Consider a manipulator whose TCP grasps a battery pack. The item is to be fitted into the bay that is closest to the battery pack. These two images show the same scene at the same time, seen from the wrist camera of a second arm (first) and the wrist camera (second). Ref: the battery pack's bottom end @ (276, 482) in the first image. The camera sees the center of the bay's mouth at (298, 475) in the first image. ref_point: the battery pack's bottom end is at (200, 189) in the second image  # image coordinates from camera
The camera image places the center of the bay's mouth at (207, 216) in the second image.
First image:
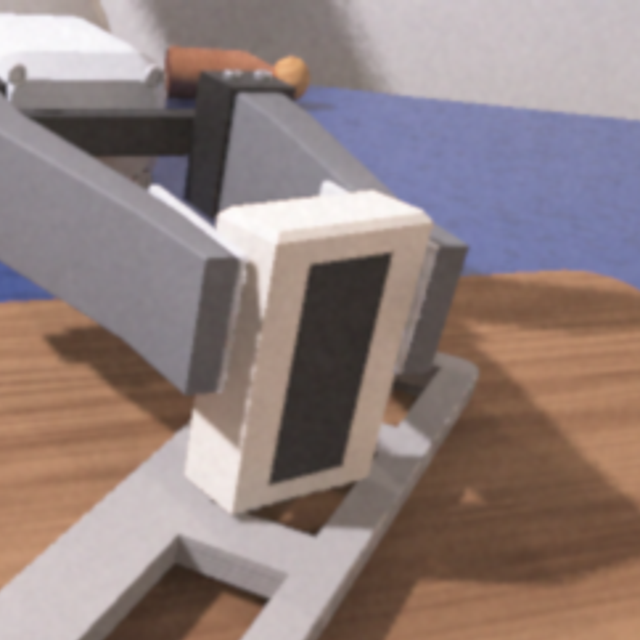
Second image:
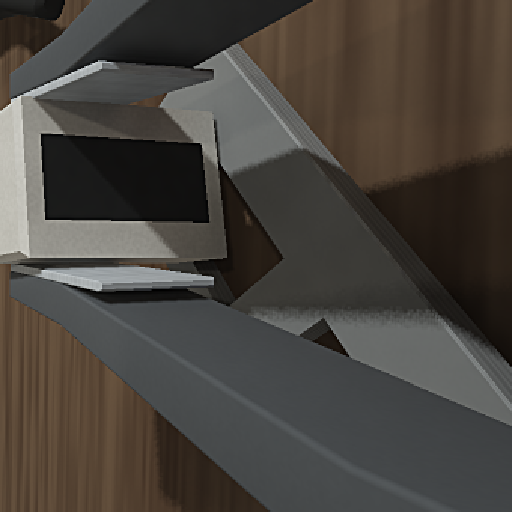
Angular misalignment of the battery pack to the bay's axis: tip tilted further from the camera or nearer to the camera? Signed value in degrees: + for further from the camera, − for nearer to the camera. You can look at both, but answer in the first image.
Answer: 0
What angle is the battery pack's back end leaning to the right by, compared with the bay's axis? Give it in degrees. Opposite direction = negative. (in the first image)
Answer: -1
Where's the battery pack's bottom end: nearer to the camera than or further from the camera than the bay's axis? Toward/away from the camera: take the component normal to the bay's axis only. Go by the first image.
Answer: nearer
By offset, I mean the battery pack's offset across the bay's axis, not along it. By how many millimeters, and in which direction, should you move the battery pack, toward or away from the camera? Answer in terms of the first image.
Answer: 4.8 mm away from the camera
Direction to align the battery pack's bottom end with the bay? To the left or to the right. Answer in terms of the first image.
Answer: right
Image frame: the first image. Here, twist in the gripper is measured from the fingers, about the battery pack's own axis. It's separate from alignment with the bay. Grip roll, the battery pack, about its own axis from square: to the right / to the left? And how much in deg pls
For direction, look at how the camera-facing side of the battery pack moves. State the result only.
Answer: right, 9°
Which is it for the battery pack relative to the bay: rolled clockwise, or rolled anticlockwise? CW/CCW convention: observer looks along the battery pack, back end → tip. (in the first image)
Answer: clockwise
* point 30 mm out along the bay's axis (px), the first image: (334, 319)
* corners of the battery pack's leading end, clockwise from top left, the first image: (194, 483), (316, 452), (356, 480), (231, 514)
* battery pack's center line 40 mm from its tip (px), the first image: (318, 261)
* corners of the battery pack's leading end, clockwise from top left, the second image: (176, 135), (213, 120), (227, 251), (187, 256)
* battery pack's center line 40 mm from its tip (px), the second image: (38, 183)
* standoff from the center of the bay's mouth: 0.4 mm
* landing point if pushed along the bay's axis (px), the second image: (201, 189)
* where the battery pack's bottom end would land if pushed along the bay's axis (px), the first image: (275, 484)
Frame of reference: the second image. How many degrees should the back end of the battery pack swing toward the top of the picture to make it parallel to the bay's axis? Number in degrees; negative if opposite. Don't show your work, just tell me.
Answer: -1
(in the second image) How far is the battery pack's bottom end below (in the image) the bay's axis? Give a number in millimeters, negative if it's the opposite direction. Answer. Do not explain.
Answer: -5.8
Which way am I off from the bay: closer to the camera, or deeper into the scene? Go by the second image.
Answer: Deeper into the scene.
